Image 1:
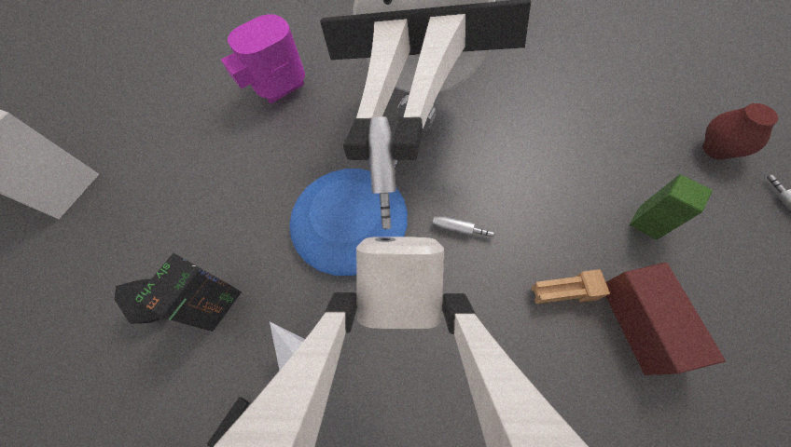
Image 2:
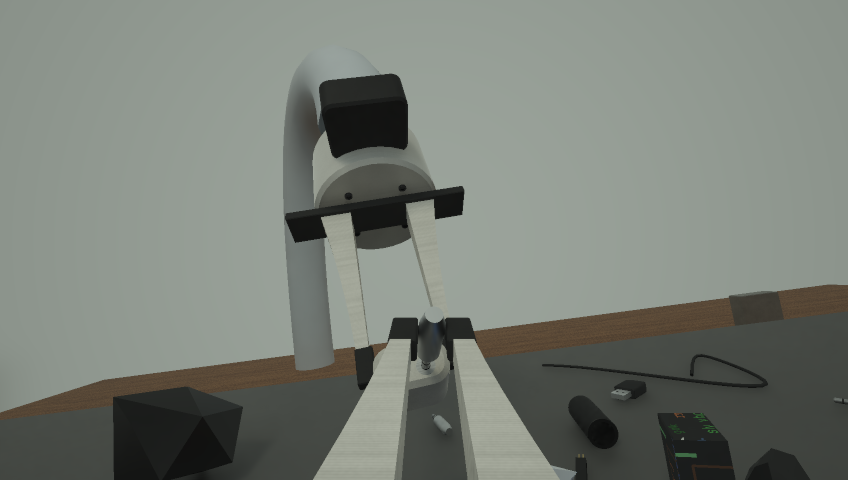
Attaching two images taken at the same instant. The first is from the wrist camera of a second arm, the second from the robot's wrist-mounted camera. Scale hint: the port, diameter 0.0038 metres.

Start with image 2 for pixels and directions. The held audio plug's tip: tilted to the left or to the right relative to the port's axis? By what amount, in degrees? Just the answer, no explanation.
left, 4.3°

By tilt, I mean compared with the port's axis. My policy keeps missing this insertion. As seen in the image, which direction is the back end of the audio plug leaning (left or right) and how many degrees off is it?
Right, 4.3 degrees

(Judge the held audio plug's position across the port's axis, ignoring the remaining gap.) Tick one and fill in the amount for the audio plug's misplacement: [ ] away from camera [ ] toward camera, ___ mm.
Toward camera, 1.5 mm

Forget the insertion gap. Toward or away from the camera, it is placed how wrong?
Too much toward the camera

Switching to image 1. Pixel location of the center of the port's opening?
(385,239)

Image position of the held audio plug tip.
(386,228)

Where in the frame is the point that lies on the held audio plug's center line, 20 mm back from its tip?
(382,175)

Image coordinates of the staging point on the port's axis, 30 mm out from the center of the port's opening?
(385,159)

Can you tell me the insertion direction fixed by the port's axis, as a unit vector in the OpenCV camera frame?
[-0.01, 0.99, 0.17]

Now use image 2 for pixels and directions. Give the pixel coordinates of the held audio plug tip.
(425,365)

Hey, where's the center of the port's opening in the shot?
(425,365)

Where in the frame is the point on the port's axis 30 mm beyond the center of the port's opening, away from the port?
(425,331)

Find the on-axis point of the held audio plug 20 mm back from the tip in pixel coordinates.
(429,343)

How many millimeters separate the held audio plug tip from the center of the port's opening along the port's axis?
3.9 mm

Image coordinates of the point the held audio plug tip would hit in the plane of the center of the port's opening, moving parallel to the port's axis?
(425,369)

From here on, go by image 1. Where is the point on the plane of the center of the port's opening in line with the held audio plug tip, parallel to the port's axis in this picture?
(386,238)
